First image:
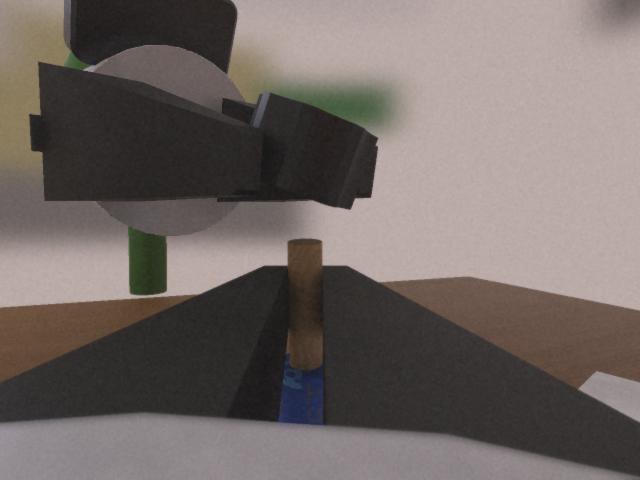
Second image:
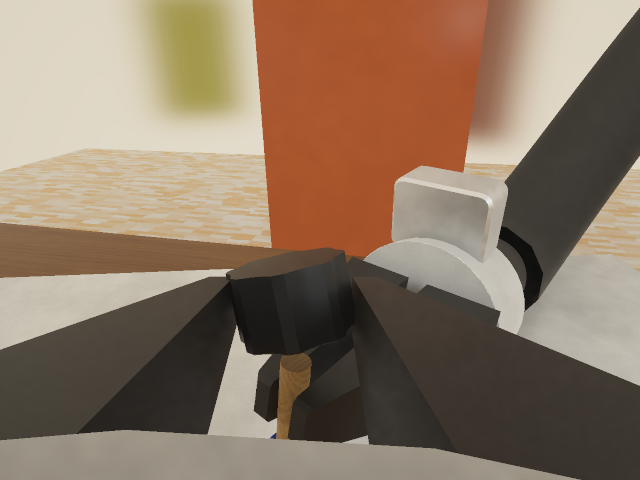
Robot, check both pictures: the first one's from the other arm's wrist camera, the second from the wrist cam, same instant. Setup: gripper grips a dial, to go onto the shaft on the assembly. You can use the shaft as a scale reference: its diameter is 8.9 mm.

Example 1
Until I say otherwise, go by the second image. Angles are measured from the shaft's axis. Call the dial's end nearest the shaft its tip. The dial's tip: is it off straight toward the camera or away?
Toward, by 14°.
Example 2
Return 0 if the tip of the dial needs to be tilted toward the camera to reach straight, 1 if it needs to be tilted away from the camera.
1
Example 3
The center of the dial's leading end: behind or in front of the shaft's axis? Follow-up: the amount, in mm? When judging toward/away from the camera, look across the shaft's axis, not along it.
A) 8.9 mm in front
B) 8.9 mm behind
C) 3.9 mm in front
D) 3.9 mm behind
C
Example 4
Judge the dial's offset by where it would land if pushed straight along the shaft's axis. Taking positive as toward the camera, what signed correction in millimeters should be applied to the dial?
-3.9 mm
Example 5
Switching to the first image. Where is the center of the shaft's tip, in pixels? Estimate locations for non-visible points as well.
(304, 241)
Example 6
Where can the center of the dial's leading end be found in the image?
(294, 188)
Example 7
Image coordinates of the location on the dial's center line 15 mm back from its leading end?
(314, 131)
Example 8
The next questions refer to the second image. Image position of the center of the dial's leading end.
(299, 330)
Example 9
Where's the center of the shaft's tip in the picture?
(295, 361)
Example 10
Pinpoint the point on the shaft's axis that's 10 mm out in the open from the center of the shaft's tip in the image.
(298, 331)
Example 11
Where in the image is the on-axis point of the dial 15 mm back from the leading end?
(288, 275)
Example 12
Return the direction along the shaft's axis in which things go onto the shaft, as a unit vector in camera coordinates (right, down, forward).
[-0.08, 0.93, 0.35]
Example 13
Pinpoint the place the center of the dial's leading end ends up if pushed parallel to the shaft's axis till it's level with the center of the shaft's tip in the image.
(296, 371)
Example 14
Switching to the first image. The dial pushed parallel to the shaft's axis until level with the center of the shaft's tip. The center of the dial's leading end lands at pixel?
(294, 239)
